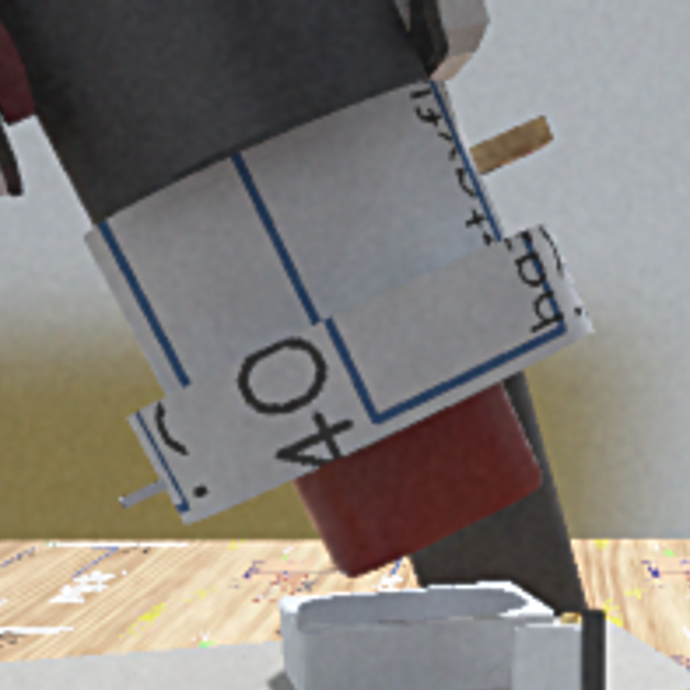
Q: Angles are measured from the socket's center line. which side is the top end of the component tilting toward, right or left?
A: left
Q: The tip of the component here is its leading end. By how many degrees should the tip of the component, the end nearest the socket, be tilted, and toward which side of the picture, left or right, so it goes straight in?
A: 23.6° to the left
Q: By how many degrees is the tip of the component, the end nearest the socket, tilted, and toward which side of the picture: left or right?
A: 23.6° to the right
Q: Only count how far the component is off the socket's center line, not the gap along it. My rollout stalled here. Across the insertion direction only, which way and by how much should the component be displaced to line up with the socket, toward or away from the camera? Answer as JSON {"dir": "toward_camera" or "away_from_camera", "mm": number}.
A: {"dir": "away_from_camera", "mm": 4.8}
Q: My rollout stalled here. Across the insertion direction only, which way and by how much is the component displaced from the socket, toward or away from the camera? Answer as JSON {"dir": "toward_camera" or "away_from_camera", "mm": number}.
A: {"dir": "toward_camera", "mm": 4.8}
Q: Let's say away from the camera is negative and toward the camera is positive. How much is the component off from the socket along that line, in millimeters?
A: +4.8 mm
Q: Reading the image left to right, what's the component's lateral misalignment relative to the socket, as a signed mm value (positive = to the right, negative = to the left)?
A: +3.9 mm
